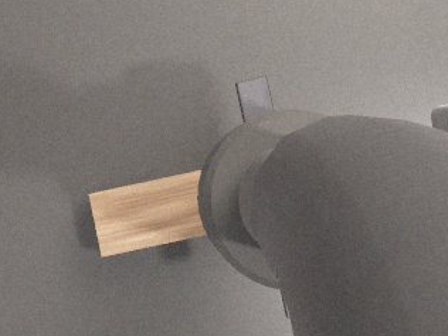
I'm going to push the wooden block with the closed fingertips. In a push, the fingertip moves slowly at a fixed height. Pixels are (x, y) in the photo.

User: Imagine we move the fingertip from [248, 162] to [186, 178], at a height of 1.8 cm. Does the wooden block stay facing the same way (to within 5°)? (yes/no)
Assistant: no
